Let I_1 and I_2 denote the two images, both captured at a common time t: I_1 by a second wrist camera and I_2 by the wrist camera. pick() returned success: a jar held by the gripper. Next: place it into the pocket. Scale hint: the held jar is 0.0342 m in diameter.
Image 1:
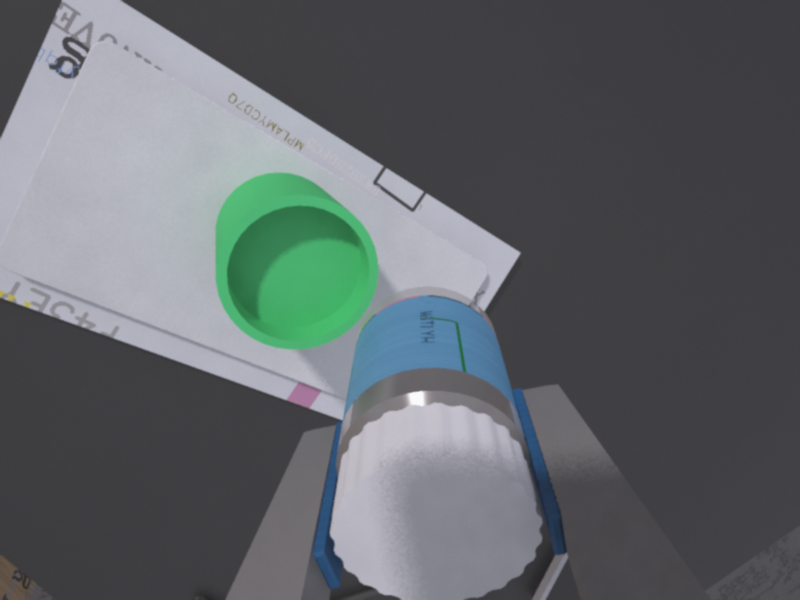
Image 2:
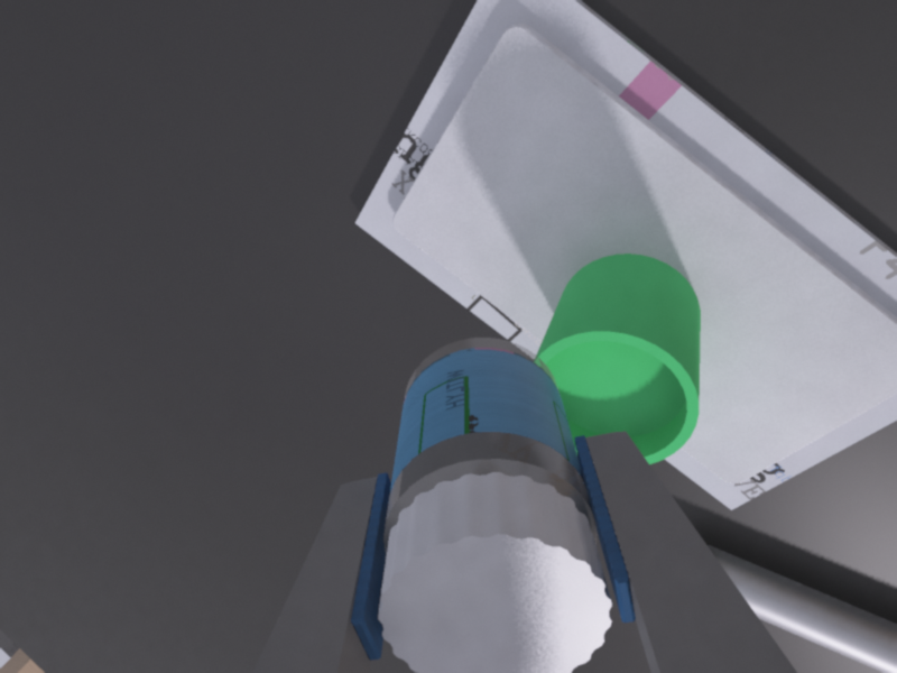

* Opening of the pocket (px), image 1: (300, 276)
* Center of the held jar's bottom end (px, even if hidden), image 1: (426, 345)
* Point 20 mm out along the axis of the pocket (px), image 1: (313, 301)
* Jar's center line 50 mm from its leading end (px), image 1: (434, 508)
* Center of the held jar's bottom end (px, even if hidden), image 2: (481, 401)
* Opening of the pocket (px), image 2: (607, 403)
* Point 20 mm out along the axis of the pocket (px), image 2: (596, 456)
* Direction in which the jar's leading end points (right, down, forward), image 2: [0.02, -0.45, 0.89]
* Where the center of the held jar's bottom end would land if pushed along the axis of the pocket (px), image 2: (511, 342)
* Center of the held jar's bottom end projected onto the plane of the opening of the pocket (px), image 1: (395, 309)
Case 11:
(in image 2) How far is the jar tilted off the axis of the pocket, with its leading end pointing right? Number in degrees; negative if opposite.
-18
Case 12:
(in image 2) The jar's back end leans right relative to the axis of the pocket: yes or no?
Yes
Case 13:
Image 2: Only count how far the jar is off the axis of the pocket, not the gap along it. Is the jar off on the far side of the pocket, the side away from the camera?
No
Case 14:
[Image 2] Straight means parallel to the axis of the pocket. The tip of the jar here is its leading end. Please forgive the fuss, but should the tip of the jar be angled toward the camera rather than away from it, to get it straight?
Yes
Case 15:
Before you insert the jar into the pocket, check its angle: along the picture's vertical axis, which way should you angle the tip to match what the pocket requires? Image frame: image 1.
Down
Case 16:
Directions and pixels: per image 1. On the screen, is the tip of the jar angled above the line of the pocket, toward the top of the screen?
Yes
